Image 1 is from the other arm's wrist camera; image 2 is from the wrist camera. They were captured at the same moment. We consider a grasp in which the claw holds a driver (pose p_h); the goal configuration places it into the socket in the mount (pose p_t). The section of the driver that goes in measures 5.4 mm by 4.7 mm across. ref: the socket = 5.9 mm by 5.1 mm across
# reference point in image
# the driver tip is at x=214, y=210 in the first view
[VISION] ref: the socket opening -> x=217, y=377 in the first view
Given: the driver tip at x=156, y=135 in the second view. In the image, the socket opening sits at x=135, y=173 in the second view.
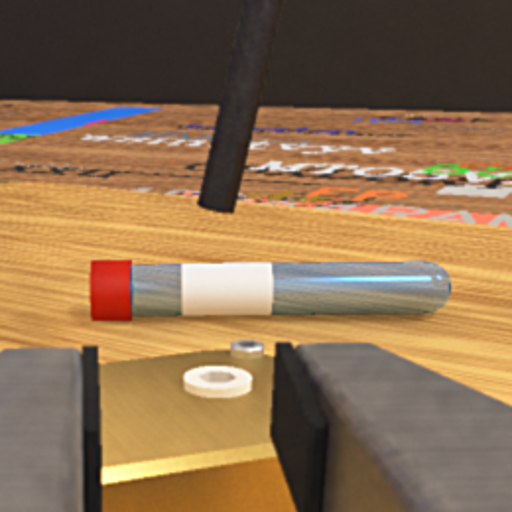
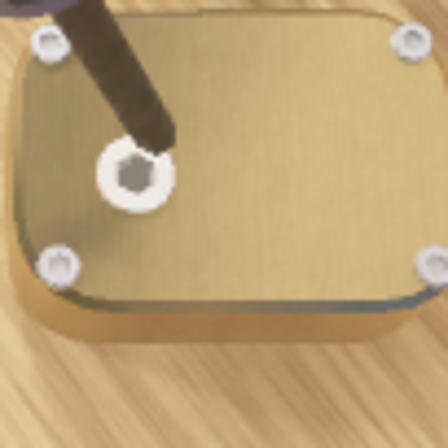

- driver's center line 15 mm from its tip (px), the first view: x=239, y=105
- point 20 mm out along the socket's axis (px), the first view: x=218, y=245
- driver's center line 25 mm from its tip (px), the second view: x=124, y=83
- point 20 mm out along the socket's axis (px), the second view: x=151, y=134
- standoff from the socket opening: 24.8 mm
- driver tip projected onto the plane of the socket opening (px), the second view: x=136, y=184
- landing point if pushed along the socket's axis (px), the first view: x=213, y=374

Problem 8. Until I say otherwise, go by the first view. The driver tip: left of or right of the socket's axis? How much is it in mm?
0.6 mm left

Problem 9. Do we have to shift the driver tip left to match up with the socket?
no

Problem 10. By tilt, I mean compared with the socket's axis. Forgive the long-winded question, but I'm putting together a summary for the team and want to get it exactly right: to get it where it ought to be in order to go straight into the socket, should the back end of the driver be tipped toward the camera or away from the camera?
Toward

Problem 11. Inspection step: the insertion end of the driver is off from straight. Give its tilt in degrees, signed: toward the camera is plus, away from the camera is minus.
7°

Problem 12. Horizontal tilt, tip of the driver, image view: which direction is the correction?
Right

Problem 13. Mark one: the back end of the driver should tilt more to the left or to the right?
left

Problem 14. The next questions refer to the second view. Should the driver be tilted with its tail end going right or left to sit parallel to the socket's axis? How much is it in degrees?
14° right

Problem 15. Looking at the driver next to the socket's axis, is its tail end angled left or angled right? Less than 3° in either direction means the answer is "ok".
left
